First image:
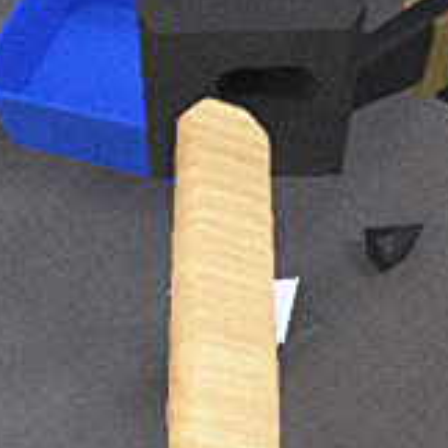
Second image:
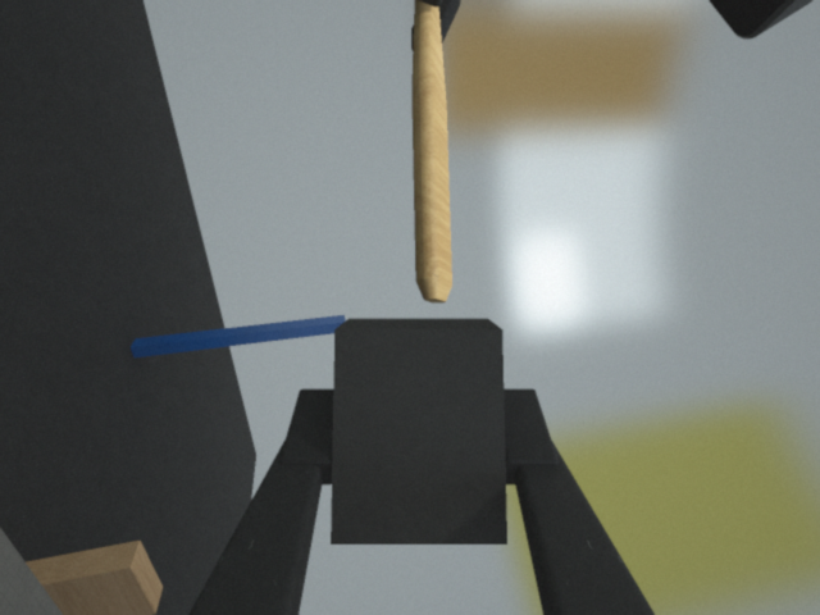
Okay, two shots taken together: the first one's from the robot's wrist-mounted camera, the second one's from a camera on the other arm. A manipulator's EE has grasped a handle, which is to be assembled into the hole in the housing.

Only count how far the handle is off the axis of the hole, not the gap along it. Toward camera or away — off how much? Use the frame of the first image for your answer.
1 mm toward the camera.
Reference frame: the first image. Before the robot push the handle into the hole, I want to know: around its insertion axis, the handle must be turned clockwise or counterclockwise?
Counterclockwise
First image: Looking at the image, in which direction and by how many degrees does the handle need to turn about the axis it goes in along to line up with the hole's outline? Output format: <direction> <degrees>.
counterclockwise 24
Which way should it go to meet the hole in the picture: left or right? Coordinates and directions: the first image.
Right
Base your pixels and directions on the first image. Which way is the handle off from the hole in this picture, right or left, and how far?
Left, 6 mm
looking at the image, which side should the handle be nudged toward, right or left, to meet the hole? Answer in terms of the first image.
right
